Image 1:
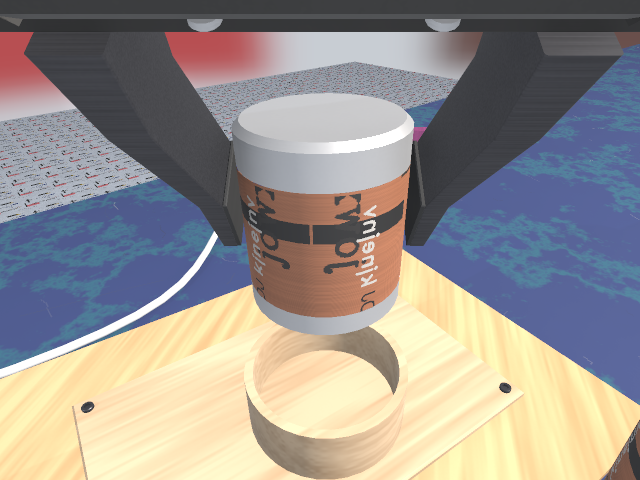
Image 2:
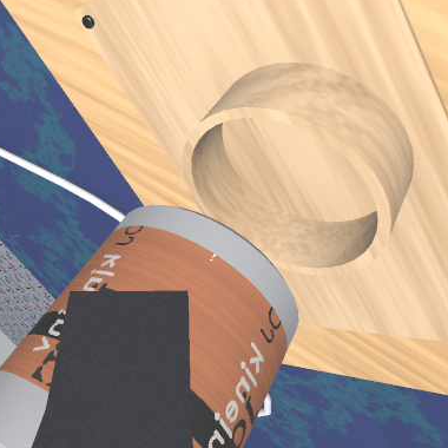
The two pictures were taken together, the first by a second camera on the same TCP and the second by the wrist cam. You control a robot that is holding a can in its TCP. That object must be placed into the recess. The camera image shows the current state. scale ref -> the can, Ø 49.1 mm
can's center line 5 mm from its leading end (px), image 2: (195, 289)
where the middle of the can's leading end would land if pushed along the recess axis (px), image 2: (259, 192)
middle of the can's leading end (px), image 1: (325, 288)
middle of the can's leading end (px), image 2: (205, 273)
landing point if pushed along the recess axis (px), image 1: (326, 354)
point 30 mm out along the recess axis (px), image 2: (227, 276)
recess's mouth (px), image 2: (275, 198)

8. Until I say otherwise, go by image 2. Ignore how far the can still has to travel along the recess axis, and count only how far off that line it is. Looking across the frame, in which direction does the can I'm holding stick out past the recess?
To the left.

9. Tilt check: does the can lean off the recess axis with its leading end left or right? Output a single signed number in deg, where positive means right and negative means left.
-1

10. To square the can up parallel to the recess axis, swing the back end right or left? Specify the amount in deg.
left, 1°
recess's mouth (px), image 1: (326, 364)
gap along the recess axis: 32 mm
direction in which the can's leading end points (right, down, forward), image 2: [0.54, -0.62, 0.57]
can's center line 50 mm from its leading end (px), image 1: (323, 148)
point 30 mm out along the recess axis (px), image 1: (325, 302)
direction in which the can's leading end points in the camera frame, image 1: [0.02, 0.84, 0.54]

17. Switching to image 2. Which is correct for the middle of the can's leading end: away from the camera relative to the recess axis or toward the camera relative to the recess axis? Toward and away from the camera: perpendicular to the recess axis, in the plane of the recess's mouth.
away
